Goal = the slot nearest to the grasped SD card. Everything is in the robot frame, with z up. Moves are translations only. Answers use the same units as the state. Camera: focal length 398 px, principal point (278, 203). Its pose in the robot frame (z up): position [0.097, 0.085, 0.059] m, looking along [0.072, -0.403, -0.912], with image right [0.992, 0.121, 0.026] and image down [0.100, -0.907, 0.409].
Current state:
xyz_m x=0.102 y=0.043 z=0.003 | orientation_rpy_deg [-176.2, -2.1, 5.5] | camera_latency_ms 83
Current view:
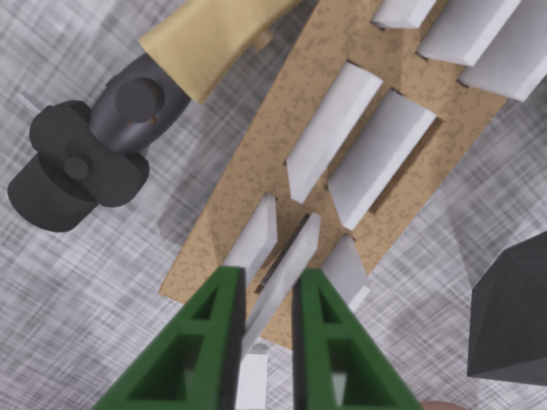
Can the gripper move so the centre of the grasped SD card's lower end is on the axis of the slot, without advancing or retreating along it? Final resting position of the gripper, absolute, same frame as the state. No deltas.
x=0.101 y=0.041 z=0.003
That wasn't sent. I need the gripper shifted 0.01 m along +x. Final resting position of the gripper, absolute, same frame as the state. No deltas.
x=0.112 y=0.043 z=0.003
